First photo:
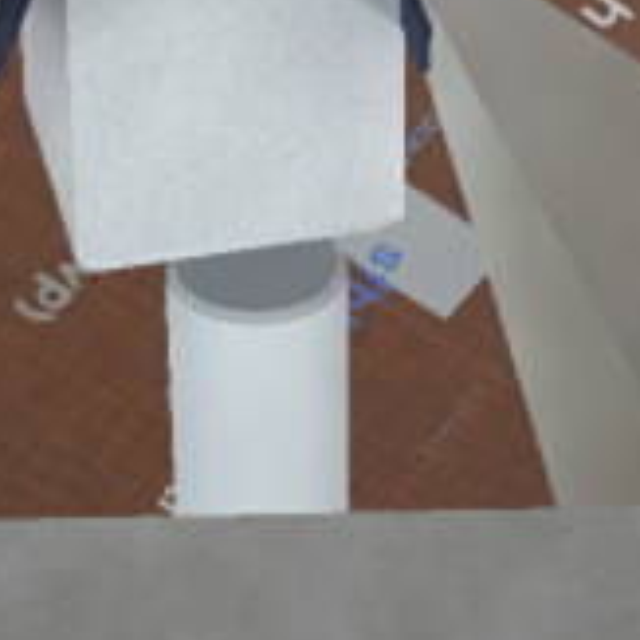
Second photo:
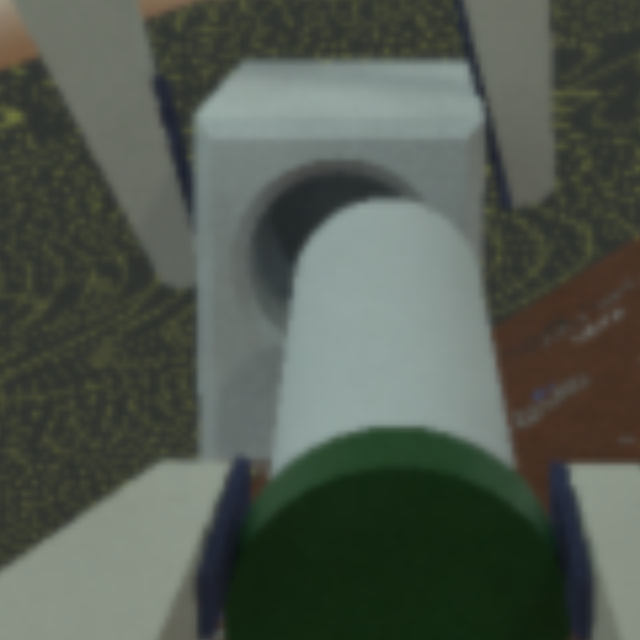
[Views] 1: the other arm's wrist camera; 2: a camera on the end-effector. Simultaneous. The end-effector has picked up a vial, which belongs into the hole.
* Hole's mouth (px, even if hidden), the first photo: (206, 185)
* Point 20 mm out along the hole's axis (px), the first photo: (209, 343)
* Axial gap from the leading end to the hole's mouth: 10 mm
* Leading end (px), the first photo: (256, 261)
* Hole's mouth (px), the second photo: (339, 266)
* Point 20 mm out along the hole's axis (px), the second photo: (331, 303)
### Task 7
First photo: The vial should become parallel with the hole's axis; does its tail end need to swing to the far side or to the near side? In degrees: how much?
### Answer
Near side, 5°
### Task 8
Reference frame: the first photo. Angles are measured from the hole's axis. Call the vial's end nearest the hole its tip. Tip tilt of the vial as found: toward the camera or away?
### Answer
As found, the tip is tilted 5° toward the camera.
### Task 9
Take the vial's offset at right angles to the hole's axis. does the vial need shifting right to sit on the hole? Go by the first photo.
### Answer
no
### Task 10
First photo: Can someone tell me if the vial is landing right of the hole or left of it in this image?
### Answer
It's landing right of it.
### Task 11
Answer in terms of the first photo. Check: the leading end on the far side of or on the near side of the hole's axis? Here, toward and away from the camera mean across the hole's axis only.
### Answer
Far side
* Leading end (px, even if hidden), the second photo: (387, 287)
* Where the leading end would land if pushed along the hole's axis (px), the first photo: (255, 178)
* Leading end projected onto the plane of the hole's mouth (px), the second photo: (388, 268)
